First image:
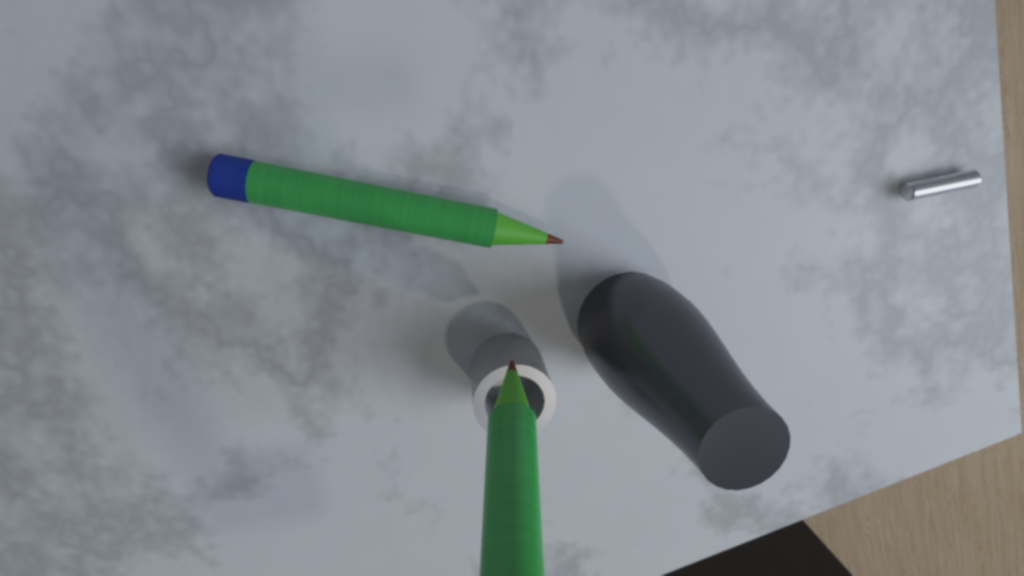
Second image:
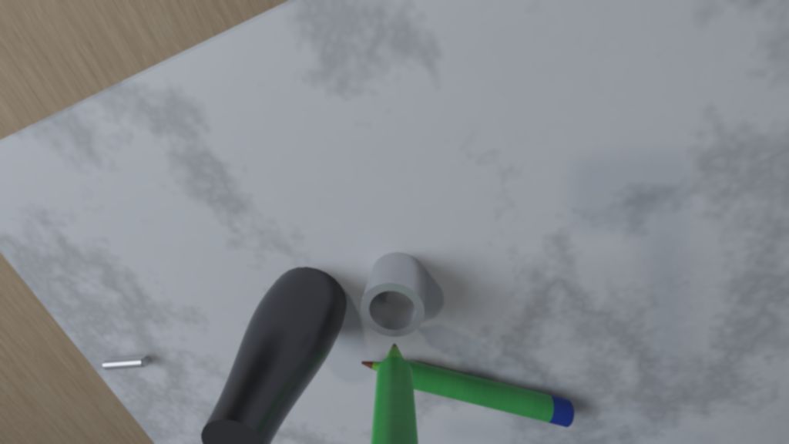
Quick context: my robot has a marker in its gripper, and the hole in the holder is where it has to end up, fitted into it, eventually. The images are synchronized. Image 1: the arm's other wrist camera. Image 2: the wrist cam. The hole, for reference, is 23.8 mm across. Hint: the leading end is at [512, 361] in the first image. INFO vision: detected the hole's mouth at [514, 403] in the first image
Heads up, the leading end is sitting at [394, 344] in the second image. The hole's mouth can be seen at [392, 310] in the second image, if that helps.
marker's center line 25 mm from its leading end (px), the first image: [512, 410]
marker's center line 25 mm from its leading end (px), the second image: [394, 368]
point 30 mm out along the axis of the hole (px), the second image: [384, 351]
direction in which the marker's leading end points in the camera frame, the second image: [0.00, -0.13, 0.99]
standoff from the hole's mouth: 2.9 mm
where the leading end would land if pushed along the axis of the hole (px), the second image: [395, 341]
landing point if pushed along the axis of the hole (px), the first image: [511, 358]

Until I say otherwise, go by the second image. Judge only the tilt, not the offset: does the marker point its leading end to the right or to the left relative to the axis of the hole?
left

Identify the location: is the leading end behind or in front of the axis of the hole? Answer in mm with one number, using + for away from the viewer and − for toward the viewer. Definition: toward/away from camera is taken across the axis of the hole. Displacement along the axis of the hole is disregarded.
18.7

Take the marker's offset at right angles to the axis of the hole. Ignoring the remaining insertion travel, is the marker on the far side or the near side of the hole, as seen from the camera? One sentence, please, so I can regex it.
It is on the far side.

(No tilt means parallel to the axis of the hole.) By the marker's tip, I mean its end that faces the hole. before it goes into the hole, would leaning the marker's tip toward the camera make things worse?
no

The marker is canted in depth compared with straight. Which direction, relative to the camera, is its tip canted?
Away from the camera

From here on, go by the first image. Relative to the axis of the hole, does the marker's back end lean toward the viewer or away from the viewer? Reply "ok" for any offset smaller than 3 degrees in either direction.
away
